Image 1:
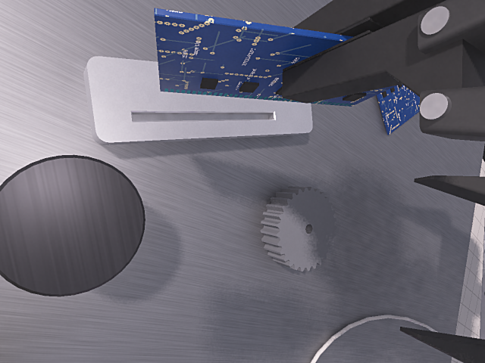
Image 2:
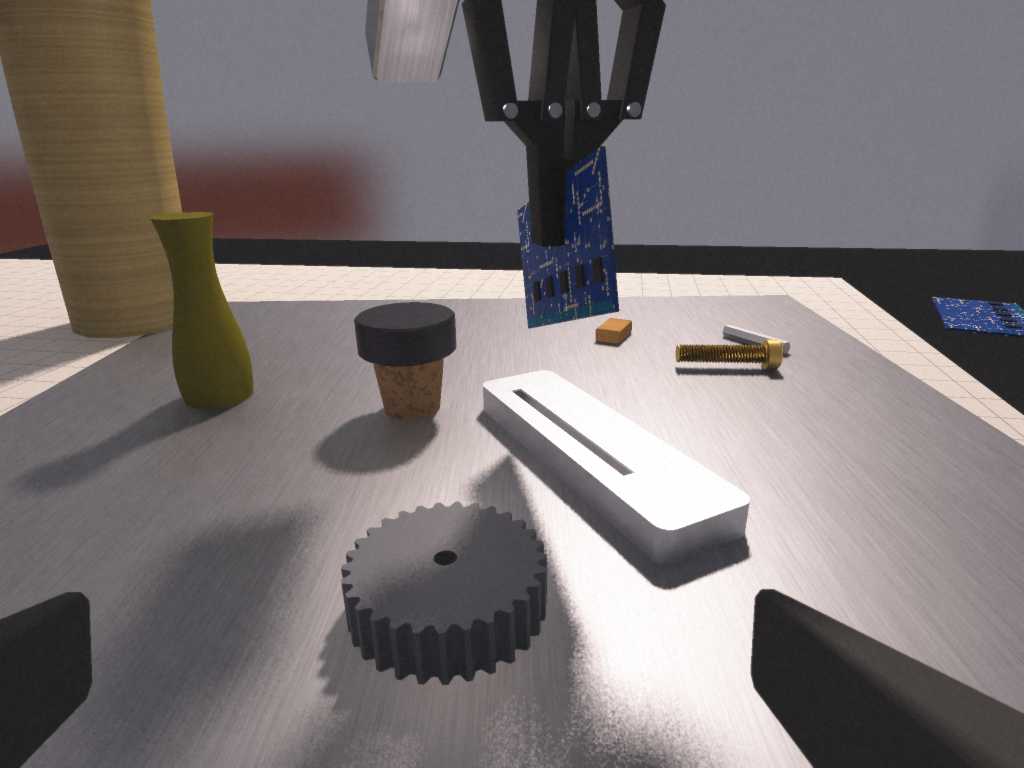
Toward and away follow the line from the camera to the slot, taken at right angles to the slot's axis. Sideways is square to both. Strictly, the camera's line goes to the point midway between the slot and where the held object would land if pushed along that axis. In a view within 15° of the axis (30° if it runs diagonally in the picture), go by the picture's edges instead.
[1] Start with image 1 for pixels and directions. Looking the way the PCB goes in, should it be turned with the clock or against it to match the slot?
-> Against it

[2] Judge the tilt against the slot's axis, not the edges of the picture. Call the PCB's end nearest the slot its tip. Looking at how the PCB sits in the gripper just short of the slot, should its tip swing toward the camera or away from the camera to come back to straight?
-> Its tip should swing 17° toward the camera.

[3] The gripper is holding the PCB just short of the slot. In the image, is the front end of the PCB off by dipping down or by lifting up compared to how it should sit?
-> down
